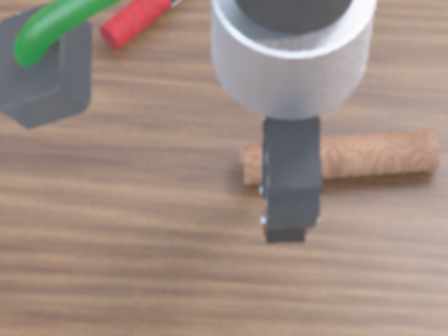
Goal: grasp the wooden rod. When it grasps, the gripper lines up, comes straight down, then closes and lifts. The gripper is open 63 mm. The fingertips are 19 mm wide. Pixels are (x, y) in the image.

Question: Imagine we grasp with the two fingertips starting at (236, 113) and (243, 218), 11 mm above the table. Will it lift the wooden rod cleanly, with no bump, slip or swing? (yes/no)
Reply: yes
